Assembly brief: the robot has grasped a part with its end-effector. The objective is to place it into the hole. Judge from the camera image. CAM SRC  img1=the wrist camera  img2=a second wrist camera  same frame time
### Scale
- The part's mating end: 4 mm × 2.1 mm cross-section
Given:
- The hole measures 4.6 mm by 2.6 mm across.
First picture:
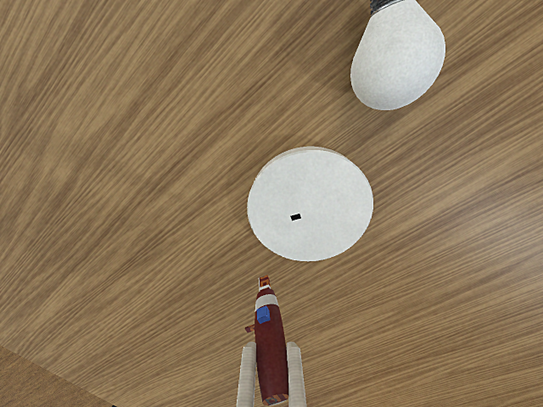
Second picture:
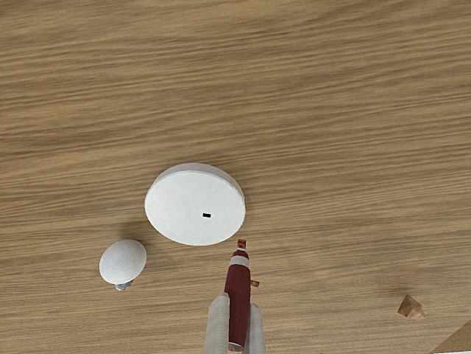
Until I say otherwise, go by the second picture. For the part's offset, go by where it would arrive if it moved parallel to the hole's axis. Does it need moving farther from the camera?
Yes.

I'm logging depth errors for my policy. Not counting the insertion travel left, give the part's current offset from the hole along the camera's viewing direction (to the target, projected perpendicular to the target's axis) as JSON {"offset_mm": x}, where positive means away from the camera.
{"offset_mm": -7.5}

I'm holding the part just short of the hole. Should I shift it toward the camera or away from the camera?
I should shift it away from the camera.

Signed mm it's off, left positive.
-19.5 mm

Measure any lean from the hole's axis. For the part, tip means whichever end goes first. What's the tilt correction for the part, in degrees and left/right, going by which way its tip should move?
8° left

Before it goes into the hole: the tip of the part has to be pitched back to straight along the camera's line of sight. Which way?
Toward the lens

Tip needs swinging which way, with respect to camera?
Toward the camera.
